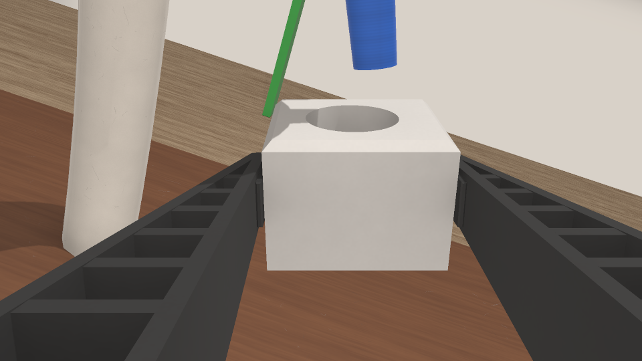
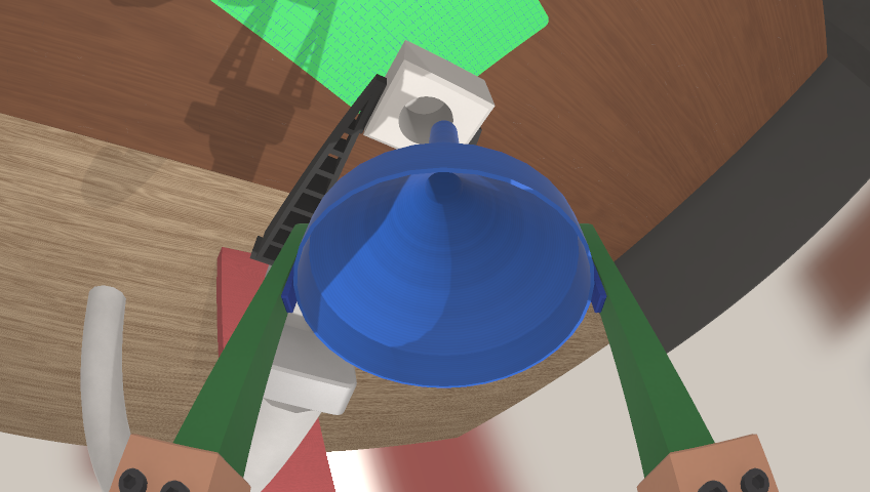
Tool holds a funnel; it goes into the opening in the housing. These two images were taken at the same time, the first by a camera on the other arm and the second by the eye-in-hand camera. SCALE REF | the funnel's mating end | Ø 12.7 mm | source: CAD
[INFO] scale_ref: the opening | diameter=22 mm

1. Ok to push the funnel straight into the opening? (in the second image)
Not yet. Swing the funnel's rear end 3 deg to the right and 6 deg away from the viewer, pivoting on its tip. Move the funnel 6.5 mm to the left. Then slide it straight in.
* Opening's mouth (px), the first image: (352, 117)
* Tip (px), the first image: (375, 66)
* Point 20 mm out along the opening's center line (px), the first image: (354, 30)
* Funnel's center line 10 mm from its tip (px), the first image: (371, 22)
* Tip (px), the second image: (443, 132)
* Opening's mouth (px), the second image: (426, 121)
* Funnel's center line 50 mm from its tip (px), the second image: (443, 202)
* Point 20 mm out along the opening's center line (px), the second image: (427, 145)
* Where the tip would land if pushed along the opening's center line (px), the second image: (442, 119)
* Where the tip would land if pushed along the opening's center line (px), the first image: (373, 113)
